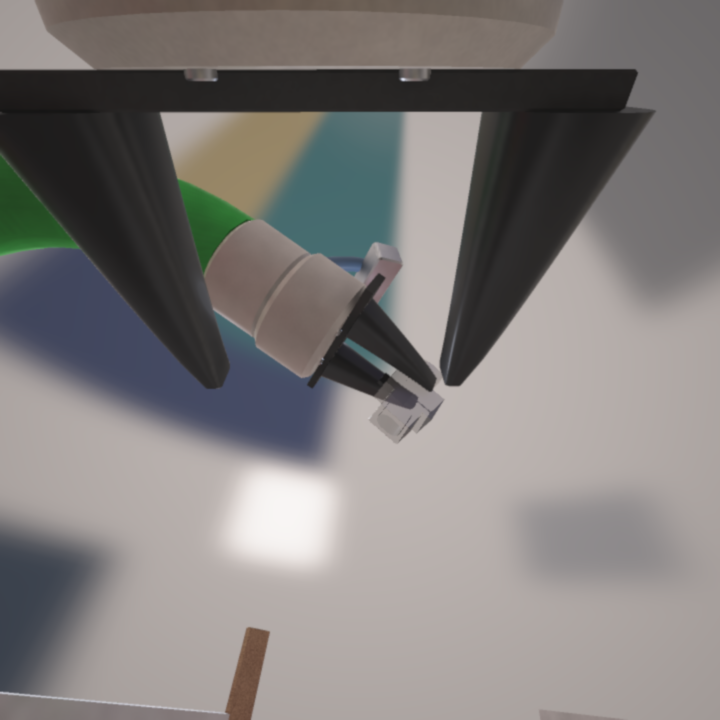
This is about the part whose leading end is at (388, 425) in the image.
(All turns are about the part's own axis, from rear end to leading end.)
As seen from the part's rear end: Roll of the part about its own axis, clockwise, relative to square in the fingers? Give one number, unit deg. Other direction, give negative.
1.9
